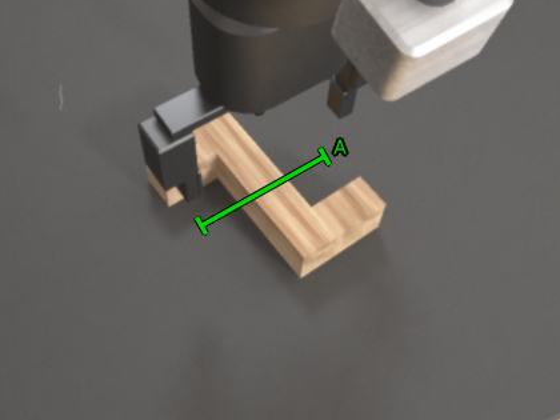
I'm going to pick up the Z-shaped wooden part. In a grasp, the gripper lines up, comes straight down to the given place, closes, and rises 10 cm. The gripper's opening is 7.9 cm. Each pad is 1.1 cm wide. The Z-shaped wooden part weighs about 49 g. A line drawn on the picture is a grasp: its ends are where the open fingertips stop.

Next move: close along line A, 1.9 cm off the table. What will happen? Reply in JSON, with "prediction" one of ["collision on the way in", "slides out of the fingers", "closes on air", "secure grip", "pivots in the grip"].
{"prediction": "secure grip"}
